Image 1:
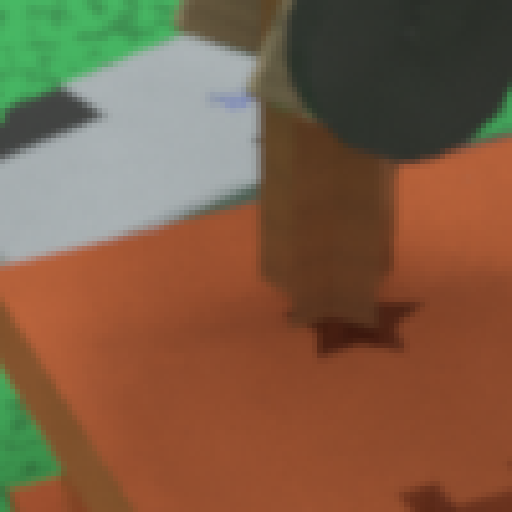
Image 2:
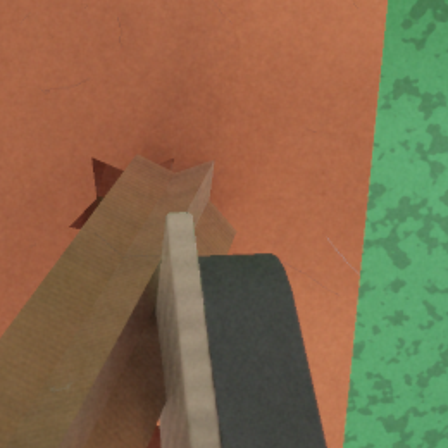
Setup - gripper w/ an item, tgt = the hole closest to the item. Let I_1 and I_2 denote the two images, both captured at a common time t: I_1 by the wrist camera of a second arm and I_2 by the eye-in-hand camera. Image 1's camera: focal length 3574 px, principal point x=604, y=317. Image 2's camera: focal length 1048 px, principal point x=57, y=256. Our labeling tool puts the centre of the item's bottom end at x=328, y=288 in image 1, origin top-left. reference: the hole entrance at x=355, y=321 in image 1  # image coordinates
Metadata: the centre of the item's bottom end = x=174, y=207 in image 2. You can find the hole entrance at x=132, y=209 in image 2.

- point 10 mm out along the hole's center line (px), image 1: x=350, y=209
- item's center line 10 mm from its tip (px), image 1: x=330, y=190
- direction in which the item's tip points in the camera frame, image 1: [-0.07, 0.72, 0.69]
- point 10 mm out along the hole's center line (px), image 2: x=123, y=261
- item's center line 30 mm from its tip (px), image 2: x=64, y=399
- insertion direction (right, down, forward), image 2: [0.13, -0.44, 0.89]
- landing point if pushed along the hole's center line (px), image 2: x=175, y=202
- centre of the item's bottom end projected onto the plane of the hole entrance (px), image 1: x=328, y=300

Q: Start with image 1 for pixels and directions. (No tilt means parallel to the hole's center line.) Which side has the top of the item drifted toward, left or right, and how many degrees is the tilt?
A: Right, 3°

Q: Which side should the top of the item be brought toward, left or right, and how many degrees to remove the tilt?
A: Left, 3°

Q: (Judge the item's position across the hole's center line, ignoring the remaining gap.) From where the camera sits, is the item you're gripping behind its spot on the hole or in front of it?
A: Behind

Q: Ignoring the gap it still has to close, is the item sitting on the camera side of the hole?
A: No

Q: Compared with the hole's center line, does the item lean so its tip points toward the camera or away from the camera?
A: away

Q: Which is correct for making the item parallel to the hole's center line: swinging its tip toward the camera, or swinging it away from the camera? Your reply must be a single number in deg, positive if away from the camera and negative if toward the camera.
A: -10

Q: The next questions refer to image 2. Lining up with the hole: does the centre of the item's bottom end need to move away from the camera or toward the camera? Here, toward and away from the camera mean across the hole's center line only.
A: away
